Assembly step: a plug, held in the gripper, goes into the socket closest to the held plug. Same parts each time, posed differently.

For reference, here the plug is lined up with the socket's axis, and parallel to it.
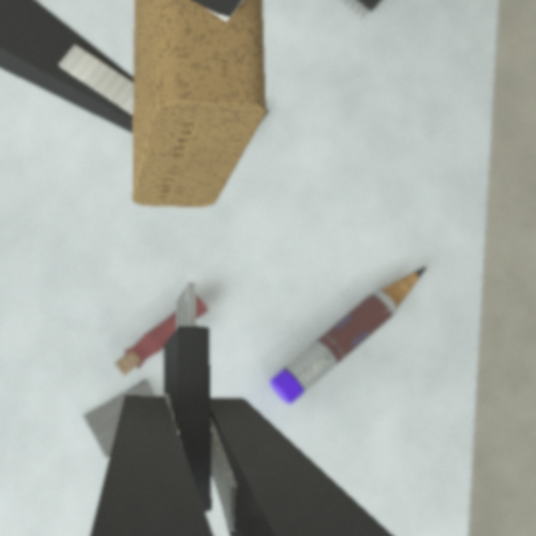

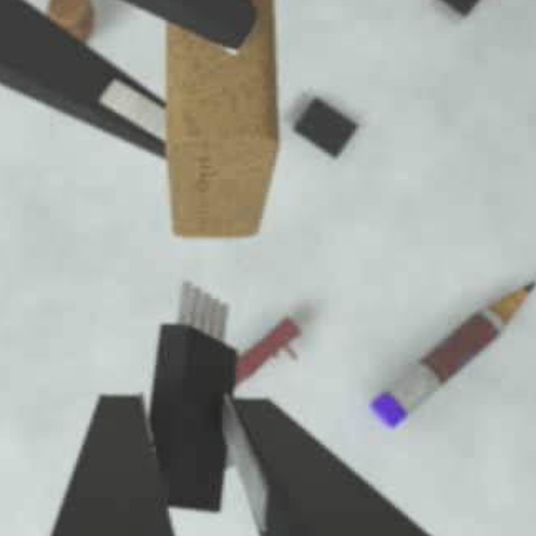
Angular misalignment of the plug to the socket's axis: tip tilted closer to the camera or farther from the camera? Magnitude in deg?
0 degrees

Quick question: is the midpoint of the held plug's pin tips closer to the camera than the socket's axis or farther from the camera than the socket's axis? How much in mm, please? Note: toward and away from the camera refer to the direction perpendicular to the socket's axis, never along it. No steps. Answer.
0 mm

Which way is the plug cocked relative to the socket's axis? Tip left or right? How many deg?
right, 7 degrees

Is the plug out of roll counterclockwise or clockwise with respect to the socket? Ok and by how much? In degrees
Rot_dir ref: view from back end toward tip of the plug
counterclockwise, 24 degrees

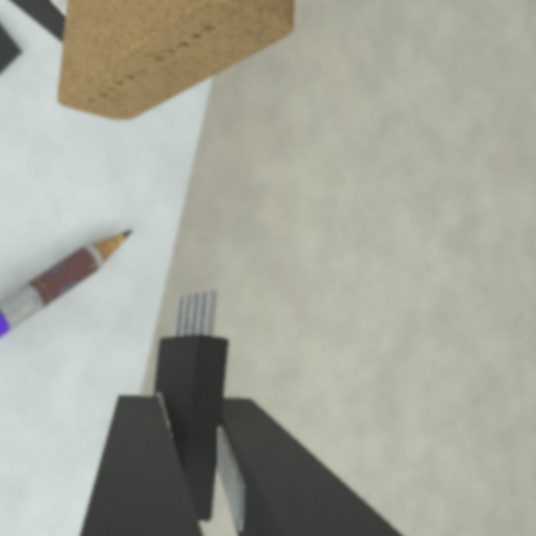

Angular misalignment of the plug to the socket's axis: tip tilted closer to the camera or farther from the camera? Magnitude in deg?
closer, 3 degrees

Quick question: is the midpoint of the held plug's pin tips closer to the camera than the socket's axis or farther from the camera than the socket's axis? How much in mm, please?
farther, 4 mm

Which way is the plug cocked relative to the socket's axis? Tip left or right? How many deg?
right, 2 degrees

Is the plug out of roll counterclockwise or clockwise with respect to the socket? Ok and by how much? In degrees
counterclockwise, 14 degrees

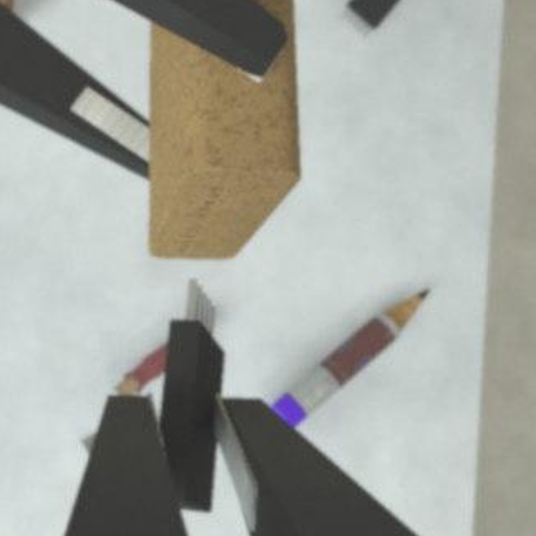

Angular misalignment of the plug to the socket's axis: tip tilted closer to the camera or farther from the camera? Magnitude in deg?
farther, 5 degrees

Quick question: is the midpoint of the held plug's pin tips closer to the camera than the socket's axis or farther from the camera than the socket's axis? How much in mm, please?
farther, 6 mm

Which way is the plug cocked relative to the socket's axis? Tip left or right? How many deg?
right, 6 degrees

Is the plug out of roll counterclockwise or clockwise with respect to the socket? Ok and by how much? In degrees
counterclockwise, 21 degrees

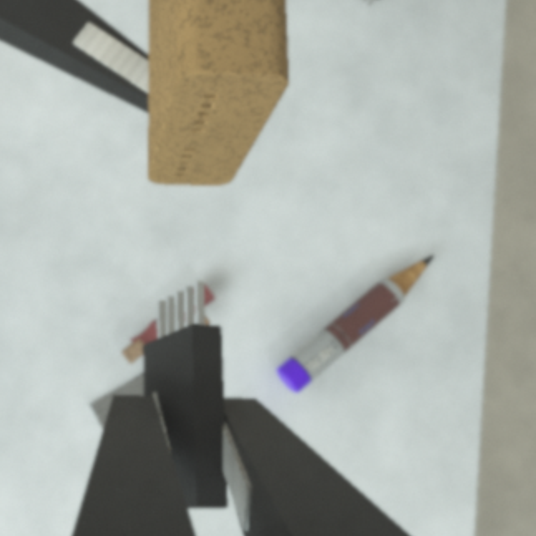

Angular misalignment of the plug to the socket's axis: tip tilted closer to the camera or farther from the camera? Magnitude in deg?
farther, 2 degrees

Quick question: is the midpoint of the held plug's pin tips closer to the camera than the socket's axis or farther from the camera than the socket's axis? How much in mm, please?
farther, 3 mm

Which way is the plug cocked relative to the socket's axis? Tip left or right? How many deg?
left, 1 degree

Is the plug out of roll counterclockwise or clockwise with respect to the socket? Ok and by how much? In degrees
clockwise, 17 degrees
